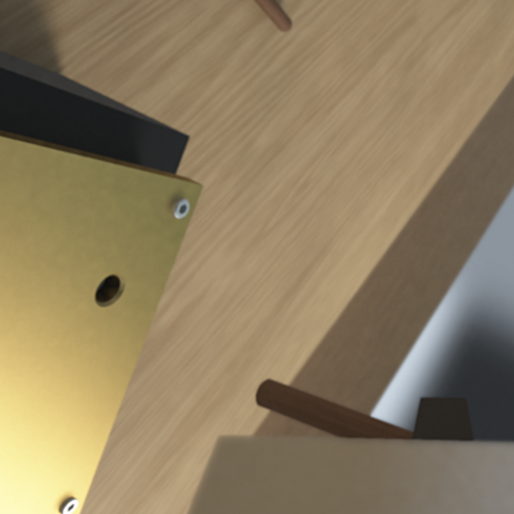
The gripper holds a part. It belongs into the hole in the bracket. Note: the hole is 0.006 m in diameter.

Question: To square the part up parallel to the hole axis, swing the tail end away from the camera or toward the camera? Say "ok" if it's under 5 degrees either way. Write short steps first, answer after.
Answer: If it were straight, the part would be seen about 70° from end-on
It's seen about 57° from end-on
Its tail end leans 70 - 57 = 13° toward the camera, so its leading end points away from the camera
Answer: Away
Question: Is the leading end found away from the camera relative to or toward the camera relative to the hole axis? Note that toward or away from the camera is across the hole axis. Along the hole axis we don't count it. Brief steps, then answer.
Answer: Leading end at [263, 392], hole at [110, 290]
Gap along the axis ≈ 36.8 mm
Pushed straight in, it lands at [106, 302]
Its miss has a component of 4.3 px away from the camera
Scale that way ≈ 3.35 px/mm
Offset = 4.3 / 3.35 = 1.3 mm
Answer: Away
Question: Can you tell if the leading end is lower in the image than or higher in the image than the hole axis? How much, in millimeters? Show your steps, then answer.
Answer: Leading end at [263, 392], hole at [110, 290]
Gap along the axis ≈ 36.8 mm
Pushed straight in, it lands at [106, 302]
Its miss has a component of 12.7 px down in the image
Scale that way ≈ 5.35 px/mm
Offset = 12.7 / 5.35 = 2.4 mm
Answer: 2.4 mm lower
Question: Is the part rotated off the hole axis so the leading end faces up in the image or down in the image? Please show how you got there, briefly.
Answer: Leading end at [263, 392]
20 mm back along its center line: [358, 428]
If it were straight, that would be at [358, 445]
The difference has a component of 15.5 px up in the image
At about 5.98 px/mm, that's 15.5 / 5.98 = 2.6 mm
Its tail end leans asin(2.6 / 20) = 7° that way, so its leading end points down in the image
Answer: Down
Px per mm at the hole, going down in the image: 5.4
